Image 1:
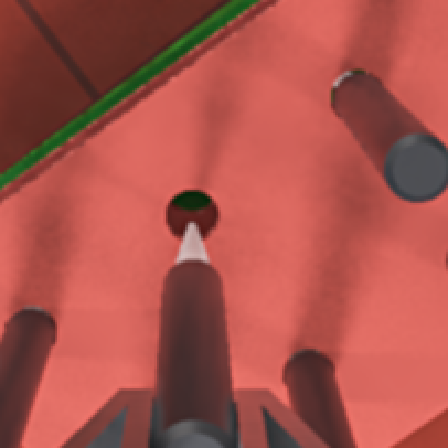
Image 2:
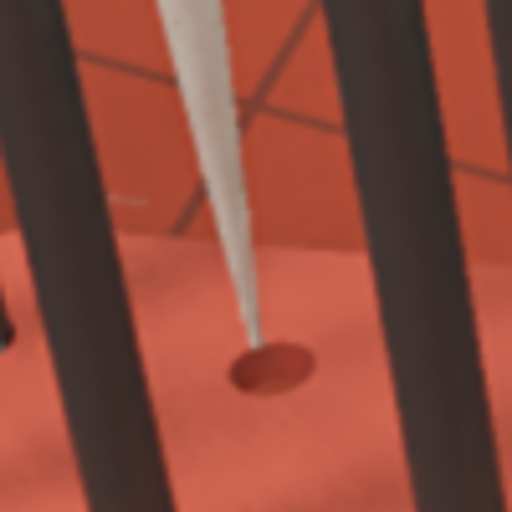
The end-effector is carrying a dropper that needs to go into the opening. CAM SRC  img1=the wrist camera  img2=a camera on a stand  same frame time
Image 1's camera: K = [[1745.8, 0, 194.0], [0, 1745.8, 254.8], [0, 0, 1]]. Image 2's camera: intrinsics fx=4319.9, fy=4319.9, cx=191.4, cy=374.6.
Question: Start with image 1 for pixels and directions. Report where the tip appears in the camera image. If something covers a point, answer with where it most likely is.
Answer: x=192, y=226
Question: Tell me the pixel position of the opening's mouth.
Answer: x=192, y=216
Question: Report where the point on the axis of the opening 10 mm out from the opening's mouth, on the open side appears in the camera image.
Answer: x=192, y=227
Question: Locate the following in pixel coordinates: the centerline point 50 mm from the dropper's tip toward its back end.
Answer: x=192, y=291
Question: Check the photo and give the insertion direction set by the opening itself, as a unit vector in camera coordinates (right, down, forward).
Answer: [0.00, -0.20, 0.98]
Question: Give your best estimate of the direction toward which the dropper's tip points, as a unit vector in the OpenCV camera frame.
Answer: [0.00, -0.19, 0.98]
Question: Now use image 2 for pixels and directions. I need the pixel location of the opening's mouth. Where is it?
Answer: x=271, y=368
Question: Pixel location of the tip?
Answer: x=257, y=343
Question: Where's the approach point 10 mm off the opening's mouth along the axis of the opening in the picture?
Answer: x=255, y=288
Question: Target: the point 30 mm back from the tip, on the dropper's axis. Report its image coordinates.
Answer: x=207, y=92
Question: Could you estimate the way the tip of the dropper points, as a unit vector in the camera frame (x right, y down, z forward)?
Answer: [0.17, 0.80, 0.58]
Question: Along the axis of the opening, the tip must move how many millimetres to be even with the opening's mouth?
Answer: 3.7 mm
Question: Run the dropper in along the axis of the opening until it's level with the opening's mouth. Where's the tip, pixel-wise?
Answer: x=263, y=373
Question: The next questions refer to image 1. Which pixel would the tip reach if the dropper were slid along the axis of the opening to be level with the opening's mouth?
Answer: x=192, y=222
